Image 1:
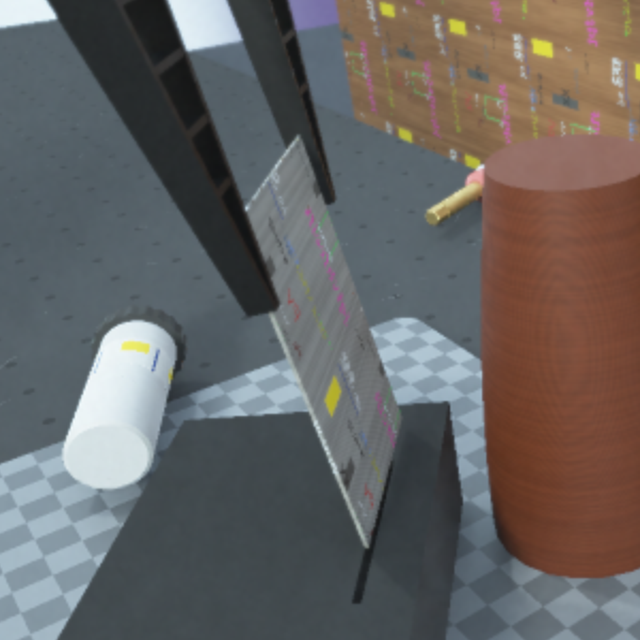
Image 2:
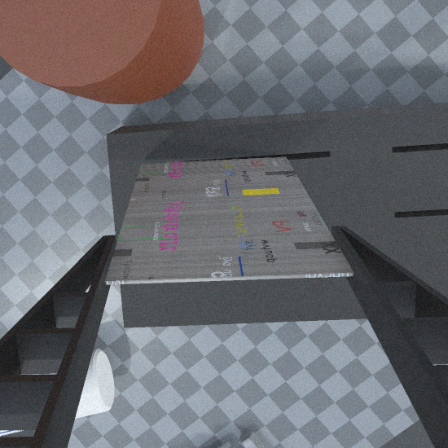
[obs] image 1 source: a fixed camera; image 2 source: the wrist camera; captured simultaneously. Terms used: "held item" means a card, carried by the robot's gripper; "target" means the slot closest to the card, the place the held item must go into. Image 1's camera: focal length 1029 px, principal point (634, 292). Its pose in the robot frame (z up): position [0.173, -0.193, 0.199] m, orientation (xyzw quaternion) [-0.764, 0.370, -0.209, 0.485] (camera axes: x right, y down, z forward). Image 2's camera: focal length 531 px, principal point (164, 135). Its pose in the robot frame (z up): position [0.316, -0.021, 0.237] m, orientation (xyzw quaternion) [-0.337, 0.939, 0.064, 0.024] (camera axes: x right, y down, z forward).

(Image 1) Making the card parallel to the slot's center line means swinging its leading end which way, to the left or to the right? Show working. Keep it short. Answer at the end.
Leading end at (385, 477)
50 mm back along its center line: (322, 313)
If it were straight, that would be at (355, 307)
The difference has a component of 33.1 px to the left
At about 4.34 px/mm, that's 33.1 / 4.34 = 7.6 mm
Its back end leans asin(7.6 / 50) = 9° that way, so its leading end points to the right
=> Left

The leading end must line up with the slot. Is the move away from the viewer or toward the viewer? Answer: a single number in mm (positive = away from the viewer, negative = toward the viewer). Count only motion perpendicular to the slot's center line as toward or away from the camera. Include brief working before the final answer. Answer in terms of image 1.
Leading end at (385, 477), slot at (375, 524)
Gap along the axis ≈ 2.8 mm
Pushed straight in, it lands at (386, 485)
Its miss has a component of 35.2 px away from the viewer
Scale that way ≈ 2.32 px/mm
Offset = 35.2 / 2.32 = 15.2 mm
=> -15.2

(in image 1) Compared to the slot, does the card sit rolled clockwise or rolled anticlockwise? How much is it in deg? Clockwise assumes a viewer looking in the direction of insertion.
Clockwise, 1 degree

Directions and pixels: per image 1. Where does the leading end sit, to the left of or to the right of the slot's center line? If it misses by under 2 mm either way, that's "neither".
Right
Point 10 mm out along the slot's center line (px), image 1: (369, 492)
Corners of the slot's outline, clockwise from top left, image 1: (386, 460), (394, 459), (361, 602), (351, 603)
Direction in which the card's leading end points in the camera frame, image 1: [0.19, 0.87, 0.47]
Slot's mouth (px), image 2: (255, 159)
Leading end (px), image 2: (212, 161)
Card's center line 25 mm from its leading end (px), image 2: (215, 184)
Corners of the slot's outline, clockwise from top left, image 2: (182, 161), (329, 151), (329, 157), (182, 166)
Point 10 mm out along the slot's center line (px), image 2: (257, 163)
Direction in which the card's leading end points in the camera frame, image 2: [0.05, -0.25, 0.97]
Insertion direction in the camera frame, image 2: [0.09, -0.10, 0.99]
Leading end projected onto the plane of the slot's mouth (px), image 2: (212, 160)
